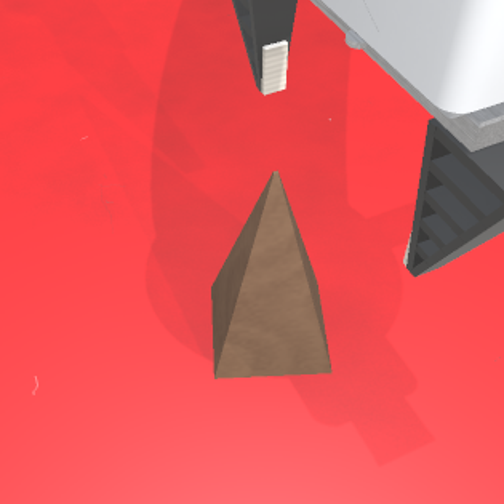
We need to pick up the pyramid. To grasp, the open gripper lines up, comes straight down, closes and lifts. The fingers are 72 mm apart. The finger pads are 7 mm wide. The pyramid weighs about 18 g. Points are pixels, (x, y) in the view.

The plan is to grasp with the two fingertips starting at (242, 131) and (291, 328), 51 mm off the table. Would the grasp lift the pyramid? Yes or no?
Yes
